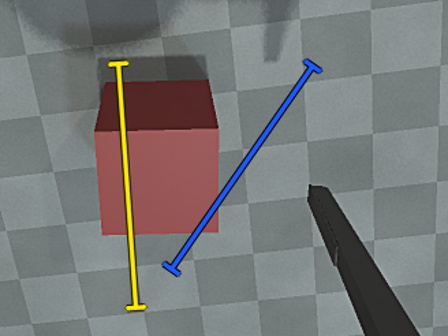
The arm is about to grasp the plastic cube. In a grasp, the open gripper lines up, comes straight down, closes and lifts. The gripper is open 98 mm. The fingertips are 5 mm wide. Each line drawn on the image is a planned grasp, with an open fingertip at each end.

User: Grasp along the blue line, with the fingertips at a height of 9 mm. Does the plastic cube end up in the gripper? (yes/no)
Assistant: no
